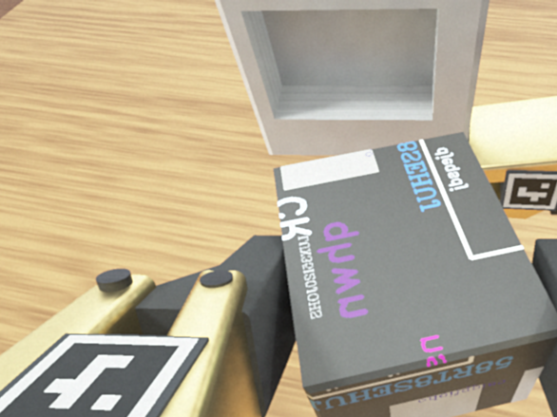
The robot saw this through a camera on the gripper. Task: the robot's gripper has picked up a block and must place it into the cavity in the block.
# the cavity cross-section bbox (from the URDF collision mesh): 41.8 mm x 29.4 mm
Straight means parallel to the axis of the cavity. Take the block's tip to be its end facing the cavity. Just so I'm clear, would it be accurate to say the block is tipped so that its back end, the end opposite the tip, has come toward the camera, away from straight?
Yes

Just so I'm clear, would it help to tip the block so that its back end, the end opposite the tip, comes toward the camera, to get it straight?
No

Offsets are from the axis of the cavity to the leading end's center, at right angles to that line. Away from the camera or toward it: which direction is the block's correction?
Toward the camera.

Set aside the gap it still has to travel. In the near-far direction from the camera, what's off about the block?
It's too far from the camera.

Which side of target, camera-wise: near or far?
Far.

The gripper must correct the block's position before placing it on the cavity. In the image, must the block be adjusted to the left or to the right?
To the left

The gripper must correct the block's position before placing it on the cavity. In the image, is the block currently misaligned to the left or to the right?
To the right

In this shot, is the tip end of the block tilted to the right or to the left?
It's tilted to the left.
